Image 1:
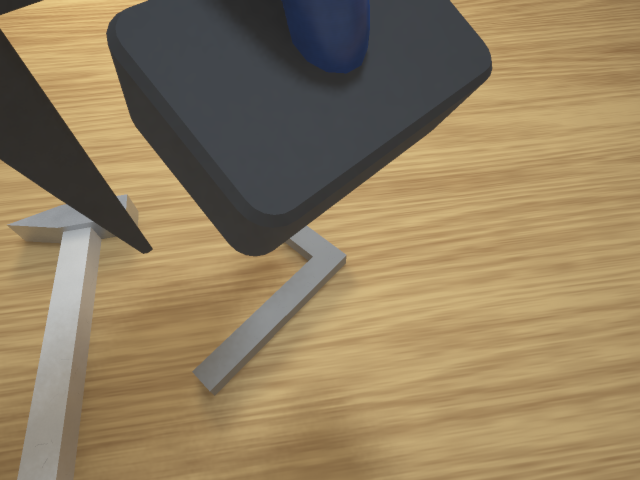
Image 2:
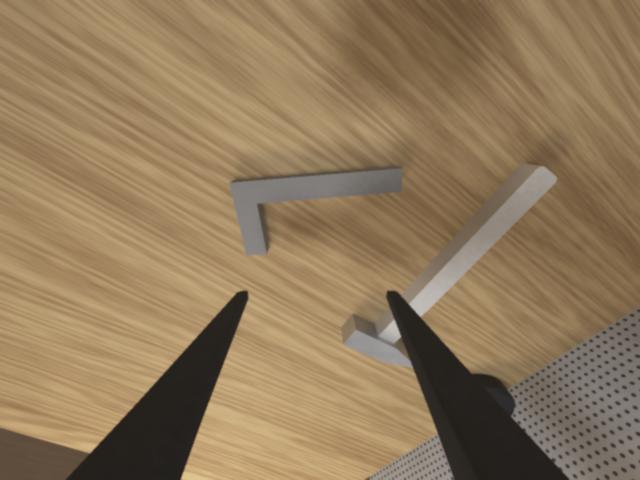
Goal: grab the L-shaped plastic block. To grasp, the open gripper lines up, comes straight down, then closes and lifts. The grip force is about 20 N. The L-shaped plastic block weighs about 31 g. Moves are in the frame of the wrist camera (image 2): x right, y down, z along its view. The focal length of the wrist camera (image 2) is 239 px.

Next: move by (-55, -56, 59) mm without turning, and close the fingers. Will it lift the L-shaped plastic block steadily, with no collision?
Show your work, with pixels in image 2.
Open fingertips: (200, 207) and (296, 207)
Their height above the table: 4 mm
Way in: clear.
The fingers overlap it by 8 mm from their tips.
Width at the pads: 16 mm
Once gripped, the pads press on it about 5° from head-on.
Weight: about 31 g
Center of mass: (299, 197), 41 mm horizontally from the middle of where it's gripped
The pads can hold that.
Answer: Yes.

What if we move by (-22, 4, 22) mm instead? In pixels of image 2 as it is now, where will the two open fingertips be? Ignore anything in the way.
(223, 292) and (342, 292)

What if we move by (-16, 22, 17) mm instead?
(230, 323) and (352, 322)
